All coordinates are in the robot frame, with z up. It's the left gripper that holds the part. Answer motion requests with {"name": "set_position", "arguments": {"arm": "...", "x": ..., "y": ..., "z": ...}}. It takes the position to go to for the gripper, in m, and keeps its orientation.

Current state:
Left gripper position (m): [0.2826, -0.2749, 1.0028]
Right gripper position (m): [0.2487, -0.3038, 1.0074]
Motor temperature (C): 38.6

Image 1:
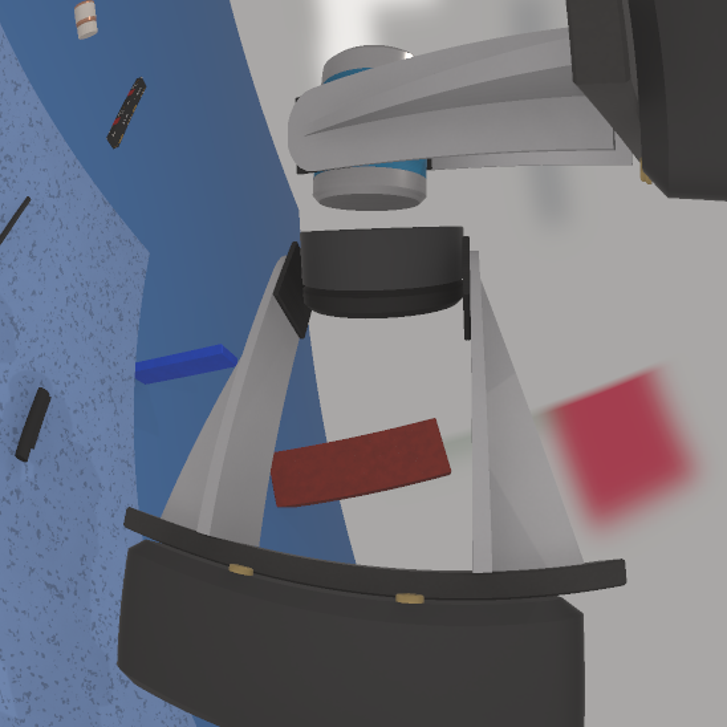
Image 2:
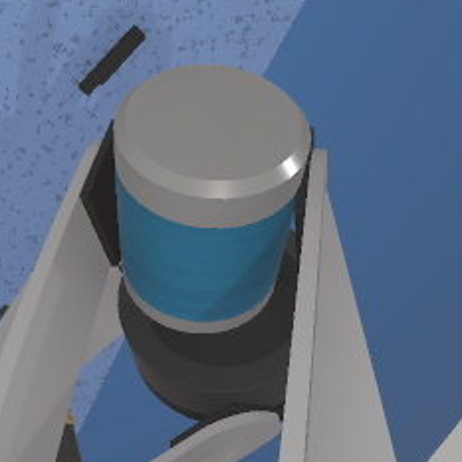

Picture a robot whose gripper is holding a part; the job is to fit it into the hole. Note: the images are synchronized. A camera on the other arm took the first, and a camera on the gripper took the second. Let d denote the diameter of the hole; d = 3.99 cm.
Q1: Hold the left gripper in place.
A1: {"name": "set_position", "arguments": {"arm": "left", "x": 0.2826, "y": -0.2749, "z": 1.0028}}
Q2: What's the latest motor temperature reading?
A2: 38.6 C
